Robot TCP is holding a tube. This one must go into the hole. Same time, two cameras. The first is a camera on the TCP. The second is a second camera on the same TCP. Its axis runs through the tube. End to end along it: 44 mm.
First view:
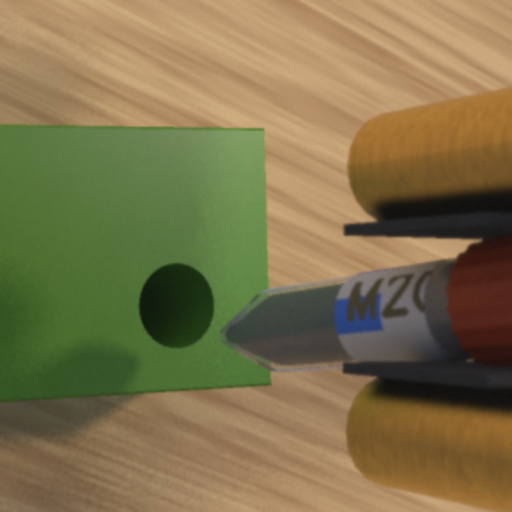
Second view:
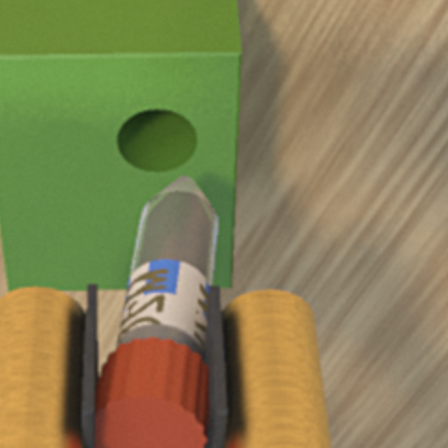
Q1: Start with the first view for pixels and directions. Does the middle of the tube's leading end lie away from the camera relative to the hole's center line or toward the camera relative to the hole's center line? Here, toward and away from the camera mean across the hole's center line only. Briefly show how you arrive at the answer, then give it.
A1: The first view: tip at (227, 336), hole at (176, 305)
The second view: tip at (185, 183), hole at (157, 141)
Let g be the gap along the axis, d the offset away from the first view's camera, and s the offset downward in the first view
s ≈ 3.4 mm
In the first view it looks 5.8 mm out along the axis: 0.51 g + 0.86 d - 0.02 s = 5.8
In the second view it looks 5.3 mm out along the axis: 0.63 g - 0.78 d + 0.06 s = 5.3
Solving: g = 9.5 mm, d = 1.2 mm
Final answer: Away
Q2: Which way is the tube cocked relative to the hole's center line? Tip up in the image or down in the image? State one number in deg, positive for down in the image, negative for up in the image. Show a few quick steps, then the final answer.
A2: Tip at (227, 336)
30 mm back along its center line: (438, 311)
If it were straight, that would be at (413, 348)
The difference has a component of 38.1 px up in the image
At about 10.82 px/mm, that's 38.1 / 10.82 = 3.5 mm
Its back end leans asin(3.5 / 30) = 7° that way, so its tip points down in the image
Final answer: 7
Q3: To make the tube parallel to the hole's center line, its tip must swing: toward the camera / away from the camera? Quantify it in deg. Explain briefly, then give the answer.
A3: If it were straight, the tube would be seen about 33° from end-on
It's seen about 39° from end-on
Its back end leans 39 - 33 = 6° away from the camera, so its tip points toward the camera
Final answer: Away, 6 degrees
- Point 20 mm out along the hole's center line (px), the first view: (274, 308)
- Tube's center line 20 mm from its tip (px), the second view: (170, 283)
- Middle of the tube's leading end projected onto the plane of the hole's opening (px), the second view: (183, 135)
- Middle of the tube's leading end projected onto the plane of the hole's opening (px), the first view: (184, 333)
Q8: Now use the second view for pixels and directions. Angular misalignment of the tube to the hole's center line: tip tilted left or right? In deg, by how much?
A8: Right, 6 degrees
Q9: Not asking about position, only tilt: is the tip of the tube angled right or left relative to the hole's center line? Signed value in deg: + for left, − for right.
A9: -6
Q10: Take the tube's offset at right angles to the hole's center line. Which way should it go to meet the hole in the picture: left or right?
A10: Left
